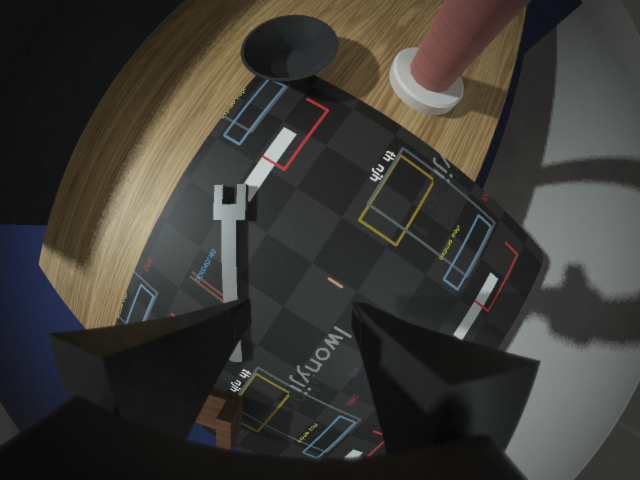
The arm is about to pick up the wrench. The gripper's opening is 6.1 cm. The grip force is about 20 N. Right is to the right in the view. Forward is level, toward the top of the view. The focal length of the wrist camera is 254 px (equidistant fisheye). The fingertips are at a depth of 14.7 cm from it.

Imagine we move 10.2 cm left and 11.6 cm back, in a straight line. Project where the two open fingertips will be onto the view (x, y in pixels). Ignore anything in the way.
(155, 422) and (216, 439)

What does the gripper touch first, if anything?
Nothing
